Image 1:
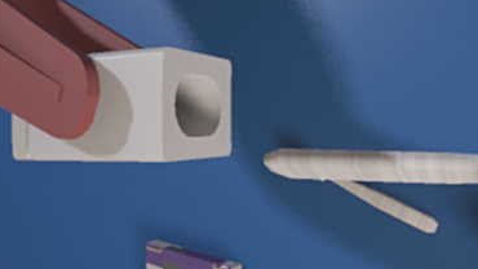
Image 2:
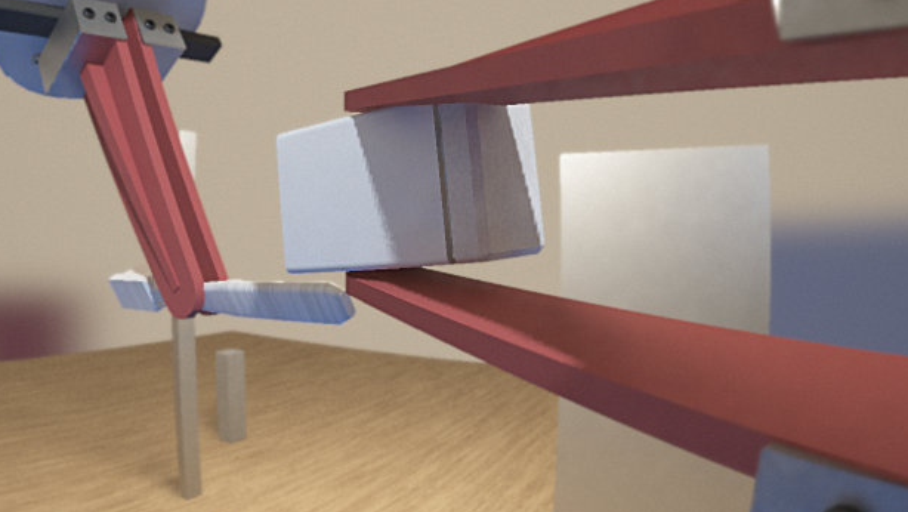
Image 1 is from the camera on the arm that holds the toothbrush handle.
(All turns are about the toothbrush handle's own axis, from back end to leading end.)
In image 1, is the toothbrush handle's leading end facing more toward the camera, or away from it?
away
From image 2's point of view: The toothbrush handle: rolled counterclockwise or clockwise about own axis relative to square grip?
counterclockwise
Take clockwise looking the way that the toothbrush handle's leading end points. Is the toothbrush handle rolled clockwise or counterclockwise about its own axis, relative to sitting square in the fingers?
clockwise
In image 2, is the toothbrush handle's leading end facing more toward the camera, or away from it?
toward
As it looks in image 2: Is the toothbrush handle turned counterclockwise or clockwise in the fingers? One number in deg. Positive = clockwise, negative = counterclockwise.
-25
